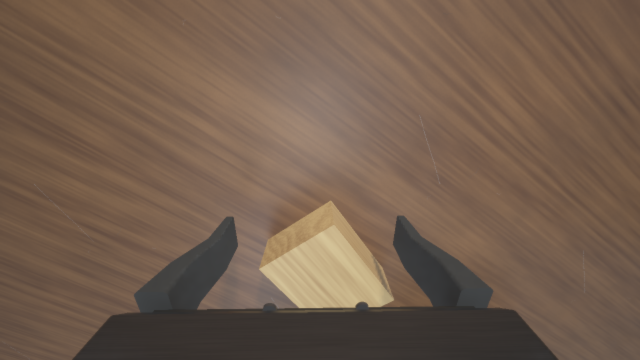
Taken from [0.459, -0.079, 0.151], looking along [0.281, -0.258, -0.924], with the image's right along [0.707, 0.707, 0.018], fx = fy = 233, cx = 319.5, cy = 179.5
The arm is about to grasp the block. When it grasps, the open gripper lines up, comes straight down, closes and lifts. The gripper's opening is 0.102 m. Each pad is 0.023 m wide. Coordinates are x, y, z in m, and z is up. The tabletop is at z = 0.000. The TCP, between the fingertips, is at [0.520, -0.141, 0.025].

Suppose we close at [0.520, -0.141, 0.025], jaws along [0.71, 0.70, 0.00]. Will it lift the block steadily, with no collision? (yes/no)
no
